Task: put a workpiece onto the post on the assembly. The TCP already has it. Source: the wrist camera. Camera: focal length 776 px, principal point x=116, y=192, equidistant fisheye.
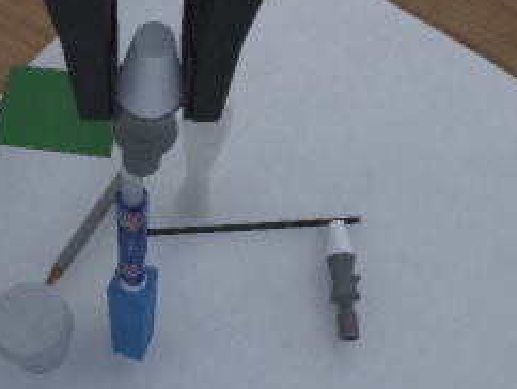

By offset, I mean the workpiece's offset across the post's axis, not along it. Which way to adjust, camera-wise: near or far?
Far.
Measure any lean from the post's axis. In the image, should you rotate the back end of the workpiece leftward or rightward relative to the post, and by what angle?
Leftward, 2°
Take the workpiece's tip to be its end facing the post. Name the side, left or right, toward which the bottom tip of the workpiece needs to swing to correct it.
right
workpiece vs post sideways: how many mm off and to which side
3.0 mm, right
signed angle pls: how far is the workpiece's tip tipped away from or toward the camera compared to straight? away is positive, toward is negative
+9°
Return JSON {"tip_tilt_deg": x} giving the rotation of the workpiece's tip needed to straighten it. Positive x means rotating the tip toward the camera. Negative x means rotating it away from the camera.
{"tip_tilt_deg": 9}
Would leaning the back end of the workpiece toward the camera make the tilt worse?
Yes
